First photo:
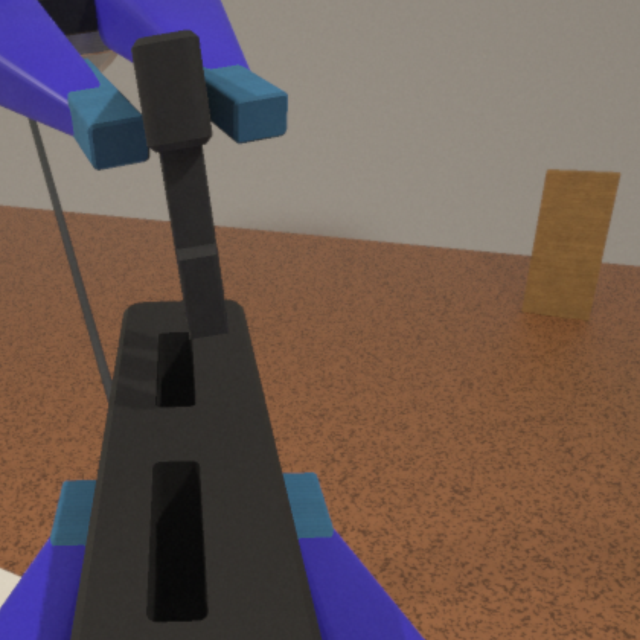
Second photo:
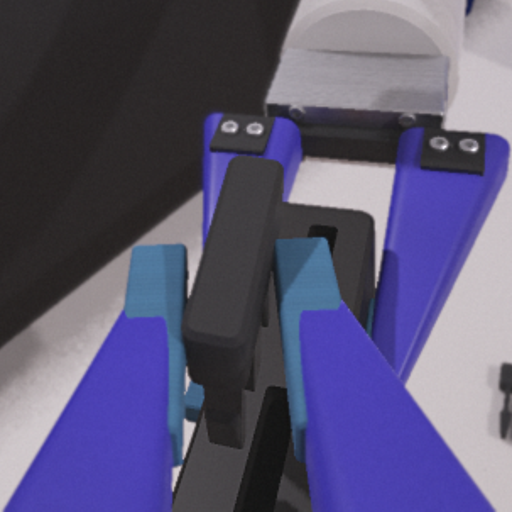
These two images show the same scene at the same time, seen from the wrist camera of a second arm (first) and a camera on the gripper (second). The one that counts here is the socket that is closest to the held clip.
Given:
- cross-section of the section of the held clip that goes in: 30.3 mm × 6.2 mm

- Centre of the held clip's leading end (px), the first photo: (203, 313)
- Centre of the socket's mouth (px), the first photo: (175, 365)
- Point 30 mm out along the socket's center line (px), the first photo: (168, 211)
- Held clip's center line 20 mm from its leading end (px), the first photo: (185, 196)
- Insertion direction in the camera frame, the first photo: [0.04, 0.89, 0.45]
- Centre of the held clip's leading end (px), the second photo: (241, 374)
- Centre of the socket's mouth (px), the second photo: (266, 458)
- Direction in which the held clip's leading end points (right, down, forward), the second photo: [0.05, 0.70, 0.71]
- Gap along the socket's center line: 14.0 mm
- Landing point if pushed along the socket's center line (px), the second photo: (248, 417)
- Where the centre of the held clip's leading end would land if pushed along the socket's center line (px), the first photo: (205, 383)
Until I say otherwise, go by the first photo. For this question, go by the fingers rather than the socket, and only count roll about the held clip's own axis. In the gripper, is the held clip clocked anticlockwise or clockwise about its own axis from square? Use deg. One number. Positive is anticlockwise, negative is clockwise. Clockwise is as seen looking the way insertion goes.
-15
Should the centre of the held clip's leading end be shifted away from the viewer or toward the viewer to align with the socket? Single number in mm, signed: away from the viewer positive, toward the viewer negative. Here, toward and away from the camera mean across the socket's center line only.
7.5
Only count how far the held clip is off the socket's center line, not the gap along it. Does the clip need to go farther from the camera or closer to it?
Farther from the camera, by 7.5 mm.
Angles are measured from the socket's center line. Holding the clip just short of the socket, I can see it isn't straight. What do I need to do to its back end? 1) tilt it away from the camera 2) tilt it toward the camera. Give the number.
2
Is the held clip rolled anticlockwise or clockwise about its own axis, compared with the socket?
Anticlockwise
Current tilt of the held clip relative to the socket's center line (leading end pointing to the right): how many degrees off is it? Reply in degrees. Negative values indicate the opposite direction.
7
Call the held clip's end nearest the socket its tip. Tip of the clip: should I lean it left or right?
Left.
